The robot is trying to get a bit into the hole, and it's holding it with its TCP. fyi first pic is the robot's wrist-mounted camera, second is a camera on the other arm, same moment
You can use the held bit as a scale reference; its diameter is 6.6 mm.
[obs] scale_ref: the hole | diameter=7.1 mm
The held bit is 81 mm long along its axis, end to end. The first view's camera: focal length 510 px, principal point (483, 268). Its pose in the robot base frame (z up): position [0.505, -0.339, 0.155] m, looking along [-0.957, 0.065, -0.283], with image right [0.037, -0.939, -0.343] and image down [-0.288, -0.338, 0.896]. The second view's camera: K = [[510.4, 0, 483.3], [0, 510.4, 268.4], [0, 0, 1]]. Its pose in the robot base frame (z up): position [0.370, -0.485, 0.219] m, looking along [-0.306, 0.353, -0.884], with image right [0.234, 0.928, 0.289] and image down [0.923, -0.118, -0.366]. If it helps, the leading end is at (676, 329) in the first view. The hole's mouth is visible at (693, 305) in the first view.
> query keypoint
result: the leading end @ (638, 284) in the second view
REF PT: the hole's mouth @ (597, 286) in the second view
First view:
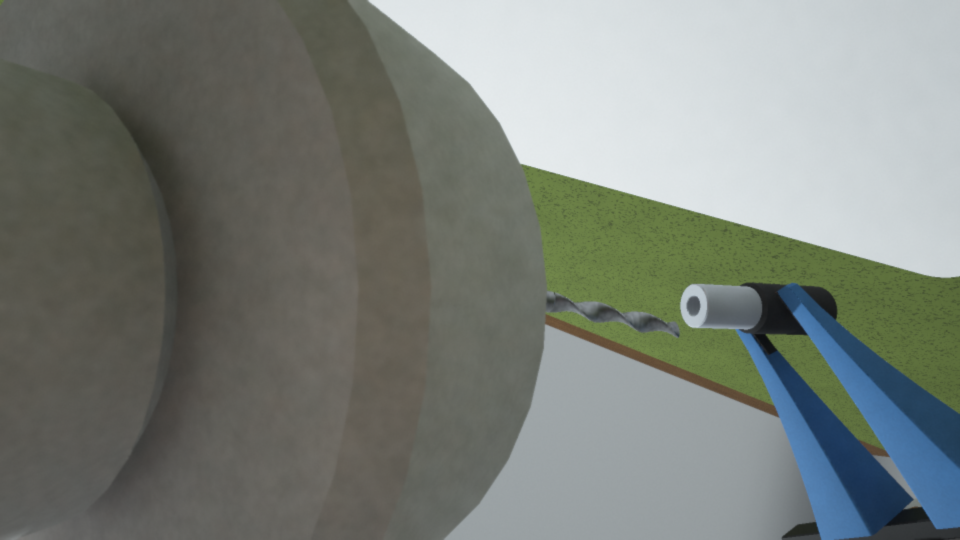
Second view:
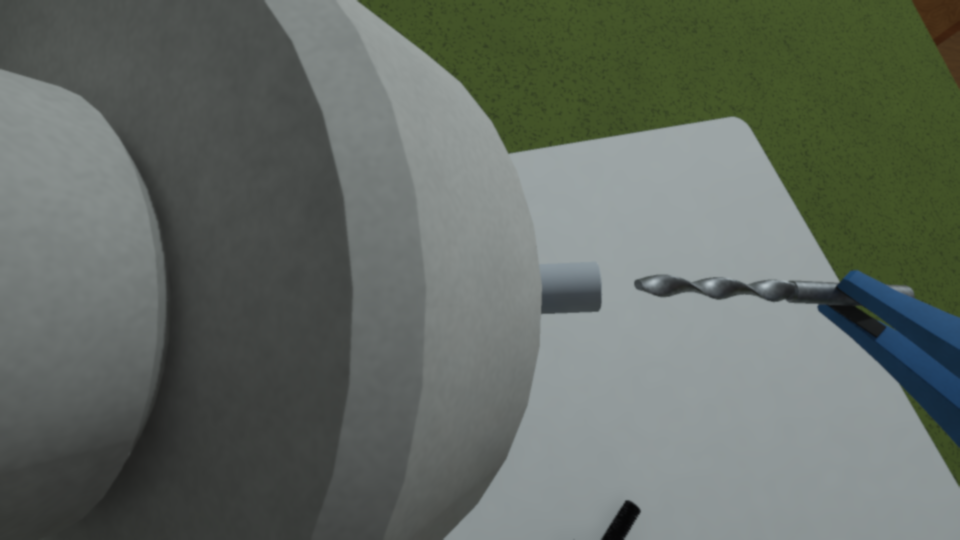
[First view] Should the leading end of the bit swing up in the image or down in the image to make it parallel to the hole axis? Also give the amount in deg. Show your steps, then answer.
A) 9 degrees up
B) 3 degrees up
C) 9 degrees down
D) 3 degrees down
Leading end at (676, 329)
30 mm back along its center line: (594, 311)
If it were straight, that would be at (592, 327)
The difference has a component of 15.5 px up in the image
At about 3.17 px/mm, that's 15.5 / 3.17 = 4.9 mm
Its rear end leans asin(4.9 / 30) = 9° that way, so its leading end points down in the image
So: A
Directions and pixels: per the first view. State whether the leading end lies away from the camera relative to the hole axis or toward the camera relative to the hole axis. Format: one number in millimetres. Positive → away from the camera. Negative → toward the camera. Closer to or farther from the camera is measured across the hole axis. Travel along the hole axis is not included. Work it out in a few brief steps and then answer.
The first view: leading end at (676, 329), hole at (693, 305)
The second view: leading end at (638, 284), hole at (597, 286)
Let g be the gap along the axis, d the offset away from the first view's camera, and s the offset downward in the first view
s ≈ 8.3 mm
In the first view it looks 5.1 mm out along the axis: 0.81 g + 0.59 d - 0.02 s = 5.1
In the second view it looks 0.0 mm across the axis (down is positive): -0.89 d - 0.46 s = 0.0
Solving: g = 9.6 mm, d = -4.3 mm
So: -4.3
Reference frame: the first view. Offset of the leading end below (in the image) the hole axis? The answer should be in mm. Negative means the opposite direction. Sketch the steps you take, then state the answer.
Leading end at (676, 329), hole at (693, 305)
Gap along the axis ≈ 9.7 mm
Pushed straight in, it lands at (701, 330)
Its miss has a component of 24.5 px down in the image
Scale that way ≈ 2.95 px/mm
Offset = 24.5 / 2.95 = 8.3 mm
So: 8.3
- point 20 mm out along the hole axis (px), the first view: (641, 303)
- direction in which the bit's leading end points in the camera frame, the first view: [0.95, 0.22, 0.23]
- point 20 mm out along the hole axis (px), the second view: (665, 283)
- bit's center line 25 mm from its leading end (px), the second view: (723, 288)
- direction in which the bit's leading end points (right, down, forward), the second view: [-1.00, -0.05, -0.09]
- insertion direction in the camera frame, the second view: [-1.00, 0.04, 0.05]
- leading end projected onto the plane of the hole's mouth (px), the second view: (603, 286)
